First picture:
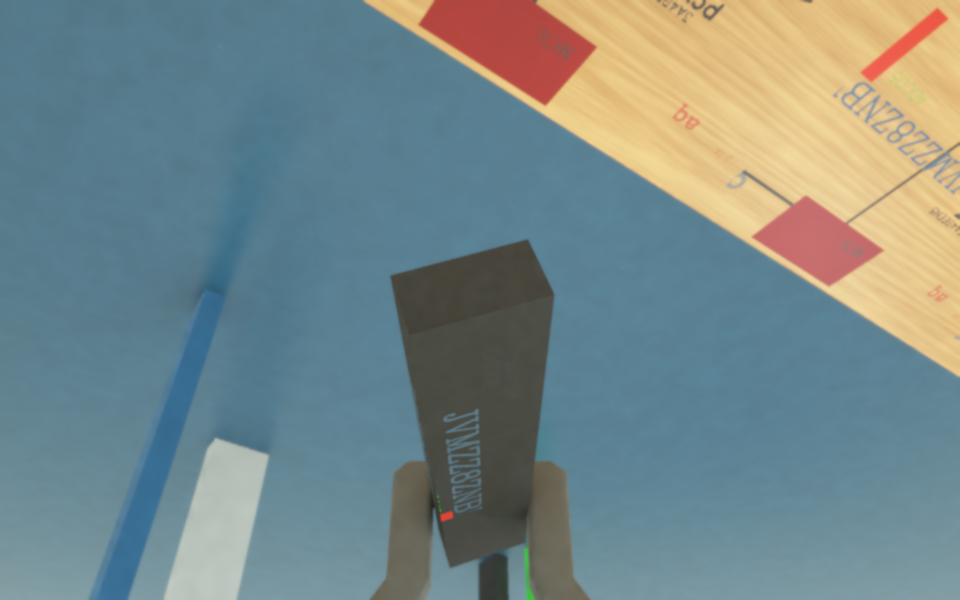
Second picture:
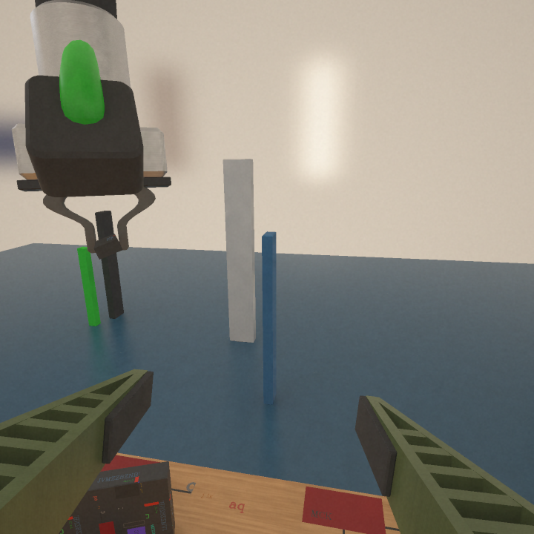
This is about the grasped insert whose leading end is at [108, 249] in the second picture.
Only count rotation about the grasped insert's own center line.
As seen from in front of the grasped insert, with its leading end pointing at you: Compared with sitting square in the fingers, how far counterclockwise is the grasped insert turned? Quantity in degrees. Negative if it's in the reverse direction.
+18

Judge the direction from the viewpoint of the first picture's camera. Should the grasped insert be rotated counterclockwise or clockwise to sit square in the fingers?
clockwise
